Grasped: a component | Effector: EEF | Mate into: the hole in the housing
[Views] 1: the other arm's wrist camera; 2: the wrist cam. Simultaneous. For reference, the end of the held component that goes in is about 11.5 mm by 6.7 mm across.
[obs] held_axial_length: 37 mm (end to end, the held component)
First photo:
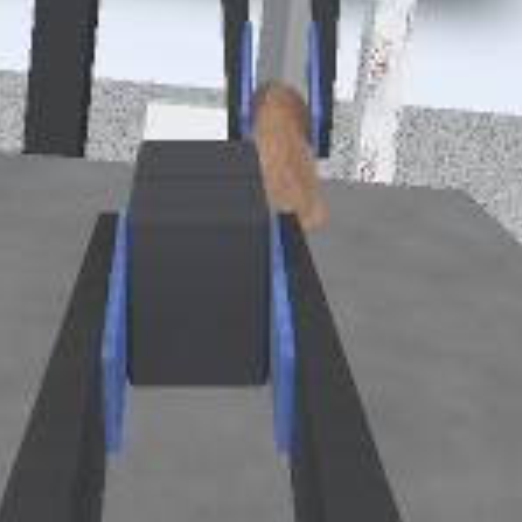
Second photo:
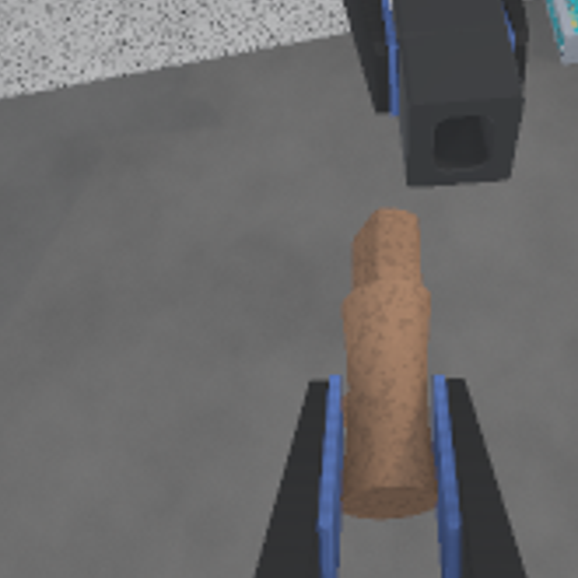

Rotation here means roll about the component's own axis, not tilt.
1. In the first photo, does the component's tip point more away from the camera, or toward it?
Toward
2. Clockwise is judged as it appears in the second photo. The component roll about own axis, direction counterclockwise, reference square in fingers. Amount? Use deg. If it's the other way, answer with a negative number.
-23
